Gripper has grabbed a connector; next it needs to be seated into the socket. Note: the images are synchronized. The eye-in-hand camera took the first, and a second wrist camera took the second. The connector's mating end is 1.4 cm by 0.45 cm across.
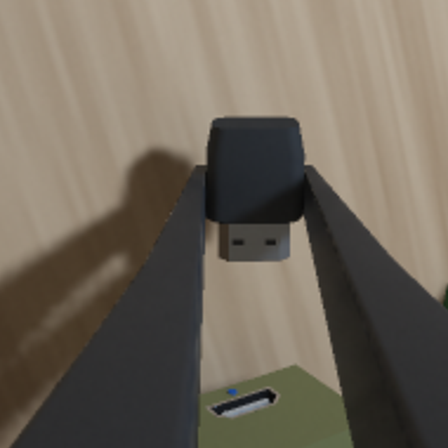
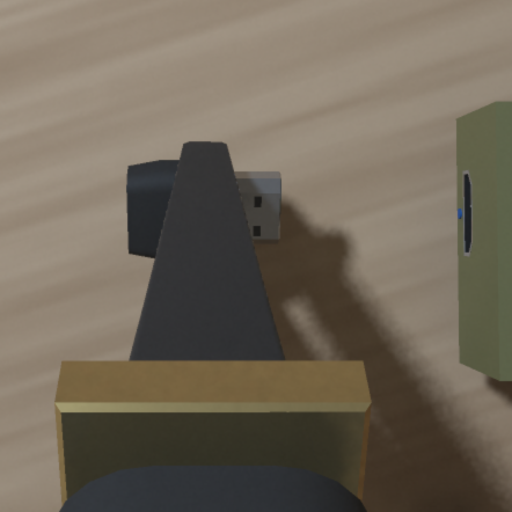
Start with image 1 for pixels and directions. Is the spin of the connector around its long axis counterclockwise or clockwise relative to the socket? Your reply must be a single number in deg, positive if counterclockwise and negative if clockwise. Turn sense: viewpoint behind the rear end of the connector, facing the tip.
-31
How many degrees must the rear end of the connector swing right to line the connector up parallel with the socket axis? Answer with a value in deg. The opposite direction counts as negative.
0
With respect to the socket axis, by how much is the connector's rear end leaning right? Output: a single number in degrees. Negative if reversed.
0
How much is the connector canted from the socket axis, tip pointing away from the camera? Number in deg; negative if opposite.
-1
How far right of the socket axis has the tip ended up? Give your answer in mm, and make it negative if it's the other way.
+0.9
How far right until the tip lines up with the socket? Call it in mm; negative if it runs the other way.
-0.9
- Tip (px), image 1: (253, 257)
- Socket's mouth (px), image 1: (246, 403)
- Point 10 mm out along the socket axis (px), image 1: (247, 365)
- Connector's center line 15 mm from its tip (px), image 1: (254, 187)
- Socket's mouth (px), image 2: (467, 213)
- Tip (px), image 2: (279, 210)
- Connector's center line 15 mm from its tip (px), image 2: (198, 210)
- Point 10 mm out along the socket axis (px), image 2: (414, 213)
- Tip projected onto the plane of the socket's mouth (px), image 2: (469, 210)
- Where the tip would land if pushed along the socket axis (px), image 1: (250, 405)
